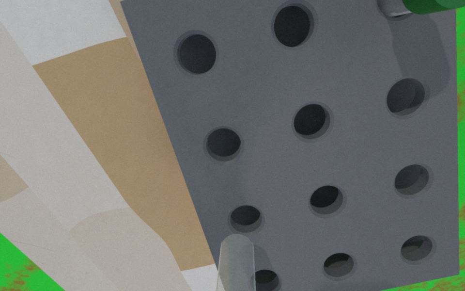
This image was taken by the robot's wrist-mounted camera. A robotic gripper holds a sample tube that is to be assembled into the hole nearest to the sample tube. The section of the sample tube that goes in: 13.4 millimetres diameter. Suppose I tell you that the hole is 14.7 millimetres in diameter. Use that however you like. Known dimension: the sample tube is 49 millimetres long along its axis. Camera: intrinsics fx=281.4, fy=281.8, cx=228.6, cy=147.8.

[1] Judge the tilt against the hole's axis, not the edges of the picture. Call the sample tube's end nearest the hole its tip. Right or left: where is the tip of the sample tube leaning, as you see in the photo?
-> right
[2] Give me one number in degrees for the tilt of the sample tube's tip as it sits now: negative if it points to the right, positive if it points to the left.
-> -2.7°
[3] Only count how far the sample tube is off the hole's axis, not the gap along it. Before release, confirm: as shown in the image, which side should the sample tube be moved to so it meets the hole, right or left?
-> Right
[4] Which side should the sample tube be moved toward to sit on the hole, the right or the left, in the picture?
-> right
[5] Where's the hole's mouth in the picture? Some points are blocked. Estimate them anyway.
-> (246, 220)
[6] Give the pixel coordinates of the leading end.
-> (237, 246)
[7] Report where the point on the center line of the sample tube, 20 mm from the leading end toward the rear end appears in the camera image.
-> (236, 285)
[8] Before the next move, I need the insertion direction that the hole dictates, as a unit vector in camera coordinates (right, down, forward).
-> [0.00, -0.33, 0.94]
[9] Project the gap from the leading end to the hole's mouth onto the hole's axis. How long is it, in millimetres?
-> 15 mm
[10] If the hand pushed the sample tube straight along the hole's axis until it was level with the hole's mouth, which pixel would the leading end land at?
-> (236, 225)
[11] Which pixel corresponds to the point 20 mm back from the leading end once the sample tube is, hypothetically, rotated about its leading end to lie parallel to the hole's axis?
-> (238, 284)
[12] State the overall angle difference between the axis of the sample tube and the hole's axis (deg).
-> 3.0°
